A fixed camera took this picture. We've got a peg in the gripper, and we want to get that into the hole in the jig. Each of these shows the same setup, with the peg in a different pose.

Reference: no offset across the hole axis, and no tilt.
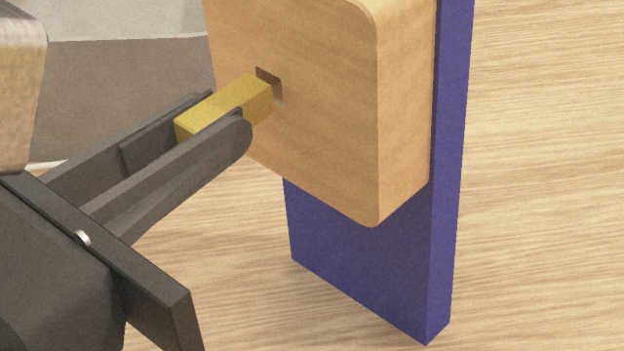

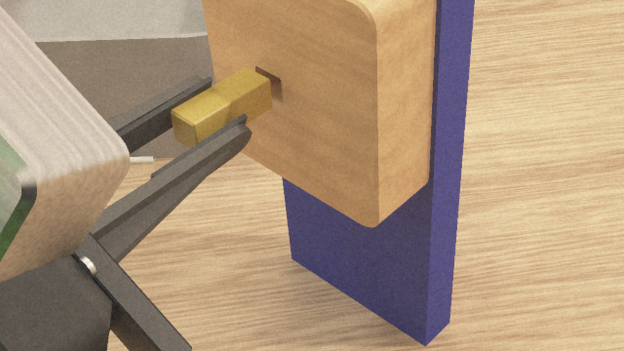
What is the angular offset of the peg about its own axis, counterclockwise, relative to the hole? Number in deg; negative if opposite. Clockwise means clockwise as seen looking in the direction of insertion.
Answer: +1
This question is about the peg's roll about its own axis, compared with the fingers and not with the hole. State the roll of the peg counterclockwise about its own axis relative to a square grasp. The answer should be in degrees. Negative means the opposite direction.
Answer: +26
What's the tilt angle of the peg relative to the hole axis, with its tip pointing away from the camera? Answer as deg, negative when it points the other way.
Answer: +1
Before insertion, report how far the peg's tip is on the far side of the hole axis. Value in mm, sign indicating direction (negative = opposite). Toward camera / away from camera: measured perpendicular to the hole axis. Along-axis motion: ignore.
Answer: -1.4
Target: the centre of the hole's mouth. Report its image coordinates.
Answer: (269, 87)

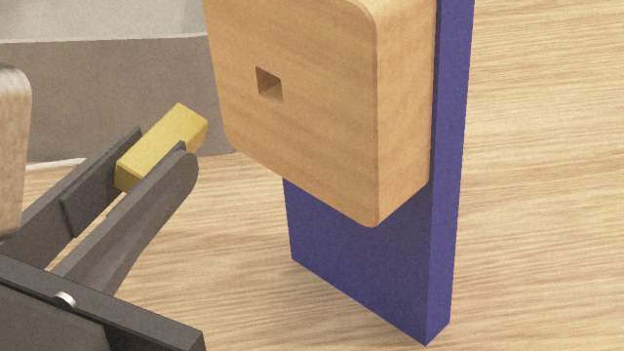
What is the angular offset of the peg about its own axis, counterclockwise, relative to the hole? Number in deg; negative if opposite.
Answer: -21
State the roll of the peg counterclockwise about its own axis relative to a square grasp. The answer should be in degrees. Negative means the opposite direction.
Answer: -21
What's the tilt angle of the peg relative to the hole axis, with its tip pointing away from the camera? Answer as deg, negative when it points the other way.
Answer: +13
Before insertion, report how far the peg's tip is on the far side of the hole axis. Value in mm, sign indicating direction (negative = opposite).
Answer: +3.4
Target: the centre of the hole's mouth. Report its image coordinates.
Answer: (269, 87)
